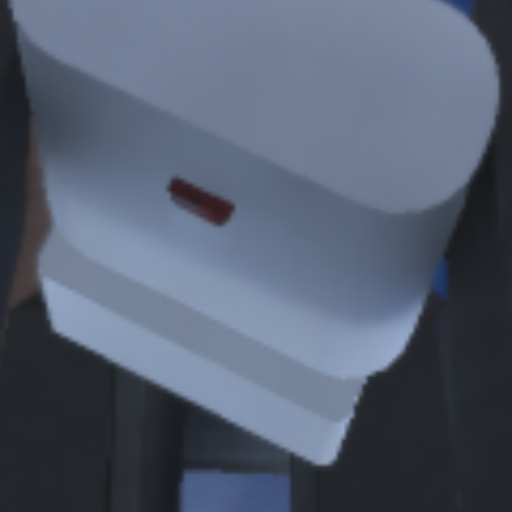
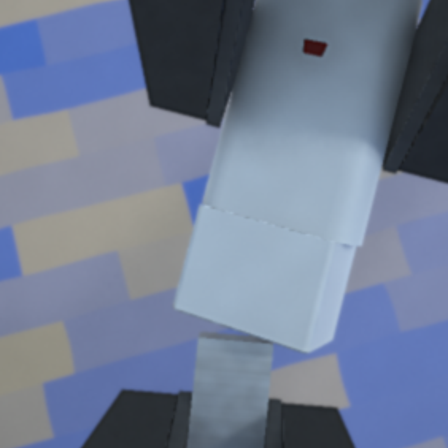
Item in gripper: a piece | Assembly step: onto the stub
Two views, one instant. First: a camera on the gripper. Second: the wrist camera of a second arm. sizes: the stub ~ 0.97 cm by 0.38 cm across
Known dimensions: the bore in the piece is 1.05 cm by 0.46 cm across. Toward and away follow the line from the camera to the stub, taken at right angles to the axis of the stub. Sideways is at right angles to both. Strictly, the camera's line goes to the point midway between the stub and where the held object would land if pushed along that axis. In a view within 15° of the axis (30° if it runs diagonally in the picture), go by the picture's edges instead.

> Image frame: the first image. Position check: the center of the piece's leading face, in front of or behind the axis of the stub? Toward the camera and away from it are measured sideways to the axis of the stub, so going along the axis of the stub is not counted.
In front
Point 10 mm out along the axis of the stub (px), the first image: (175, 249)
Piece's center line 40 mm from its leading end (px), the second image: (330, 32)
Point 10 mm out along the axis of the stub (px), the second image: (243, 261)
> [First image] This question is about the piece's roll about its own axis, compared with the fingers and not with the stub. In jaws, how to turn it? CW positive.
-20°
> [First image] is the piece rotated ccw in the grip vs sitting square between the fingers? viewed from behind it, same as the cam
no
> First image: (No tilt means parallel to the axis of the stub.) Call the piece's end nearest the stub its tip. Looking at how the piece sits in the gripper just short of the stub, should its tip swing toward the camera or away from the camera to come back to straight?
Its tip should swing 6° toward the camera.
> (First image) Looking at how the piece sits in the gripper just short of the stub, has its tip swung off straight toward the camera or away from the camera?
Its tip has swung 6° away from the camera.
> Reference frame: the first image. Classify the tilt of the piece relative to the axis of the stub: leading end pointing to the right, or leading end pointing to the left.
Left
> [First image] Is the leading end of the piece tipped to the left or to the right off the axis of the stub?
Left
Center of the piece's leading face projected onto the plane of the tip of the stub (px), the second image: (252, 339)
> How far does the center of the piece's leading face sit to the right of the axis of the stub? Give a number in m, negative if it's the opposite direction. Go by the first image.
0.0016
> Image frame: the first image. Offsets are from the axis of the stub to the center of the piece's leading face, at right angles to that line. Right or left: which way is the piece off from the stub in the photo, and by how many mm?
Right, 1.6 mm
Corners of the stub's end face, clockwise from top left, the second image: (200, 331), (272, 337), (273, 344), (198, 337)
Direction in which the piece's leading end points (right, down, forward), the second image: [-0.25, 0.97, -0.06]
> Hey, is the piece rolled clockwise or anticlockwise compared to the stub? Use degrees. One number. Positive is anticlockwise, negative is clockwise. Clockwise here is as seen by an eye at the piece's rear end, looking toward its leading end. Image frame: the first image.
-20
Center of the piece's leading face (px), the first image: (231, 289)
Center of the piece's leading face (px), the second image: (254, 325)
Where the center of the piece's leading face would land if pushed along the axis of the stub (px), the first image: (235, 296)
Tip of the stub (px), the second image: (236, 337)
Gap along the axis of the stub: 0.0018 m
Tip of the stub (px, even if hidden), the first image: (201, 292)
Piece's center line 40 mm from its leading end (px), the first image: (248, 77)
